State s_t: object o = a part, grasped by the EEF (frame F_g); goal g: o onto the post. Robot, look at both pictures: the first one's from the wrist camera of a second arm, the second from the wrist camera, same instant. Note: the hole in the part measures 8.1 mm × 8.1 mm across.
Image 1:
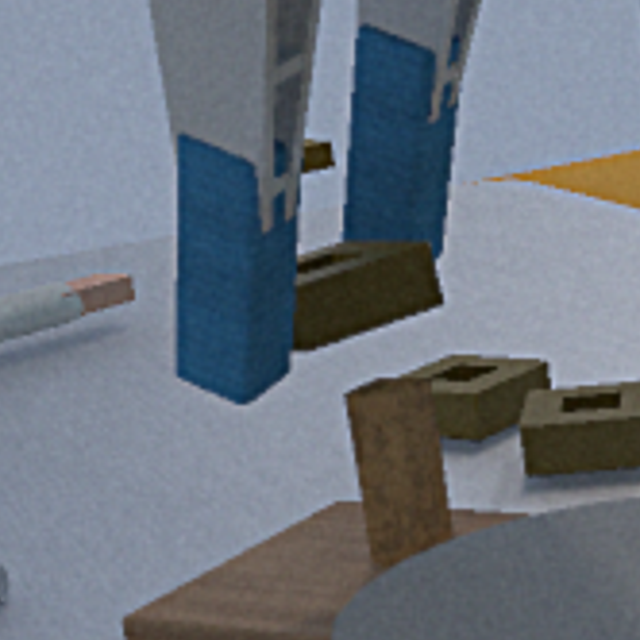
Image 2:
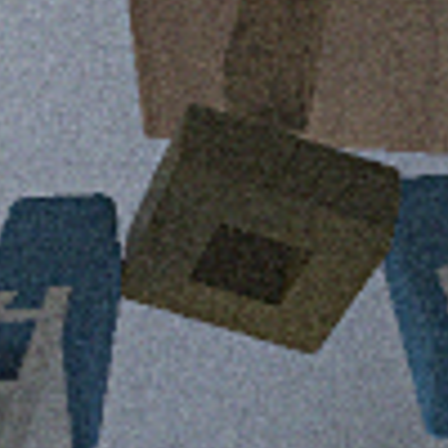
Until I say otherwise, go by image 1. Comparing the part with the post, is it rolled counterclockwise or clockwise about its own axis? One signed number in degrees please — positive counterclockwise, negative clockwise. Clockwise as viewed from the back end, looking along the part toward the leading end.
-23
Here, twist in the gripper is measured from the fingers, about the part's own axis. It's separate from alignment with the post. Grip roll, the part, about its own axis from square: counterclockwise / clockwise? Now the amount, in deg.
clockwise, 22°
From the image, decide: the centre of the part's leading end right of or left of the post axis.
left
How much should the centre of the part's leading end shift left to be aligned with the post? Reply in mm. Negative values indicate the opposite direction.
-4.6
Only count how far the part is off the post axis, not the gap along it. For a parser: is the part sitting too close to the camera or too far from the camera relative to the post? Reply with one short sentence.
It is too far from the camera.
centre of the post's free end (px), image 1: (387, 386)
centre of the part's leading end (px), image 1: (334, 325)
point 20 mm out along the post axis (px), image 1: (358, 202)
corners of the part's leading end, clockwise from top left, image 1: (223, 346), (361, 299), (448, 304), (305, 354)
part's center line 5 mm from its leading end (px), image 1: (322, 280)
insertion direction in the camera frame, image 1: [0.10, 0.91, 0.40]
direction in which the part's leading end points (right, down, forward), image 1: [0.20, 0.90, 0.38]
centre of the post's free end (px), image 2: (265, 99)
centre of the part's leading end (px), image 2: (258, 202)
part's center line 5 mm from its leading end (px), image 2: (252, 247)
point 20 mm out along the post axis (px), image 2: (229, 266)
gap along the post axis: 6.7 mm
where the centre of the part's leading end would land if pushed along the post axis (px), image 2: (269, 150)
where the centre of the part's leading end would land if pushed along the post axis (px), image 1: (344, 384)
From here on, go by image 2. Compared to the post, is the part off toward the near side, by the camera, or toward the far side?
Toward the far side, 5.6 mm.
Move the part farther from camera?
No
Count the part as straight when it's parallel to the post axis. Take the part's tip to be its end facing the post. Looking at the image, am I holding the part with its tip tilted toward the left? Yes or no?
Yes
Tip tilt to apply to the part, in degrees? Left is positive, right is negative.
-3°
